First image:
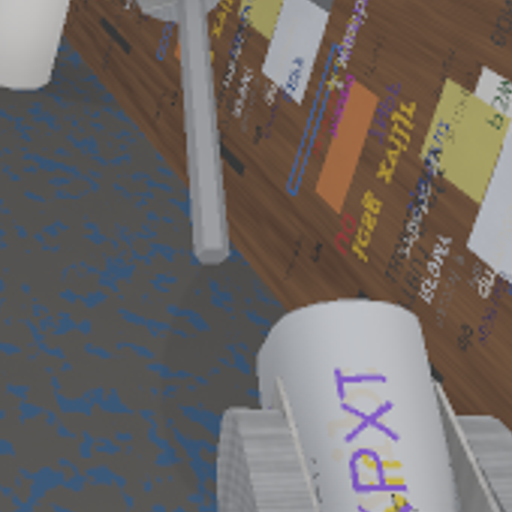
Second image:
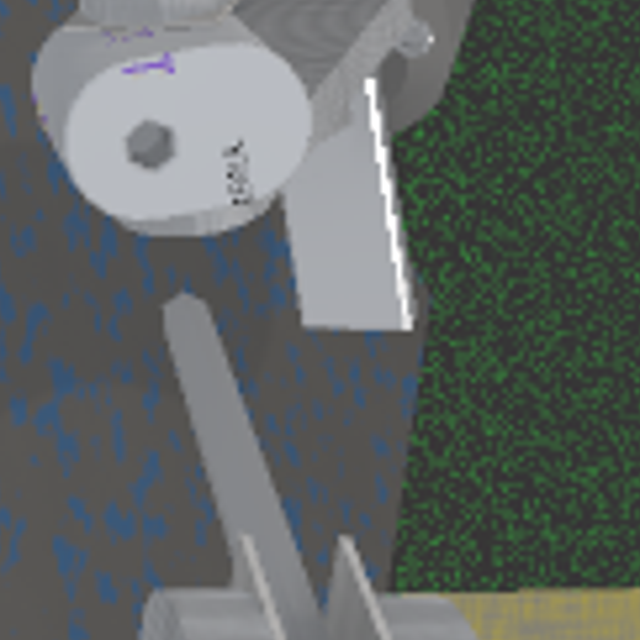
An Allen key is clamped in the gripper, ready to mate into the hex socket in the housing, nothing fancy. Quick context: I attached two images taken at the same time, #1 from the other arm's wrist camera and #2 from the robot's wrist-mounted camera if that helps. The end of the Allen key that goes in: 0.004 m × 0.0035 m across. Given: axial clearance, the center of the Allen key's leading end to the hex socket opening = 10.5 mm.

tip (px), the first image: (212, 256)
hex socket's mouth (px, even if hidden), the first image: (320, 352)
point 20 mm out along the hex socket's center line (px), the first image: (293, 176)
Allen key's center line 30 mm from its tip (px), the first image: (195, 52)
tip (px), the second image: (184, 315)
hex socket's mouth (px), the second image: (151, 147)
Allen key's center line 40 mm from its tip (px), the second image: (280, 603)
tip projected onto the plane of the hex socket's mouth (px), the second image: (154, 264)
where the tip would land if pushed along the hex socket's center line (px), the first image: (220, 354)
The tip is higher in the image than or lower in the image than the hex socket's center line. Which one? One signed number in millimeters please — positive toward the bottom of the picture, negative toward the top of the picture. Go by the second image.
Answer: 10.4
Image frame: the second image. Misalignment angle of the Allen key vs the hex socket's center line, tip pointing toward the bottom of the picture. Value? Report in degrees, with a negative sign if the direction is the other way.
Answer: 0
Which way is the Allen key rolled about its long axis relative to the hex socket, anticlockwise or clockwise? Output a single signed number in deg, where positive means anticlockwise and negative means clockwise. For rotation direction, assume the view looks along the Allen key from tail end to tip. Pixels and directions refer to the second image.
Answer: -5
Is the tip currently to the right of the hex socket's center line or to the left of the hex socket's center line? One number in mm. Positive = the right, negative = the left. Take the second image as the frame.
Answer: 0.4
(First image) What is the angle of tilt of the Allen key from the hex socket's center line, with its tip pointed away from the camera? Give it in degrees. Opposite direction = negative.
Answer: -6
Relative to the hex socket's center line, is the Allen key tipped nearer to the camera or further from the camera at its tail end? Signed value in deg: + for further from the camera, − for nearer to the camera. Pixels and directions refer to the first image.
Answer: 6
